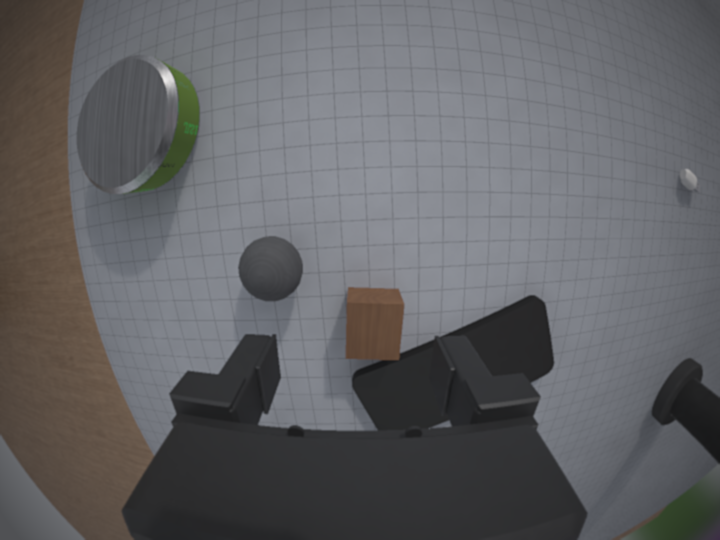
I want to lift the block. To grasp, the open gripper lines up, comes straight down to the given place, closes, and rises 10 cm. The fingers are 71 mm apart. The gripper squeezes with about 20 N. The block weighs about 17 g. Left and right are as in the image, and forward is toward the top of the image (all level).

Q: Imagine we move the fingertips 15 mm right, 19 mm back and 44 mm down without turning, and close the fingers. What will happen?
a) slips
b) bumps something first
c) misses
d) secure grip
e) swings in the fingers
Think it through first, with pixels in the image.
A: Open fingertips: [322, 347] and [437, 346]
Their height above the table: 15 mm
Way in: clear.
The fingers overlap it by 11 mm from their tips.
Width at the pads: 31 mm
Once gripped, the pads press on it head-on.
Weight: about 17 g
Center of mass: [373, 322], 13 mm horizontally from the middle of where it's gripped
The pads can hold that.
Answer: d
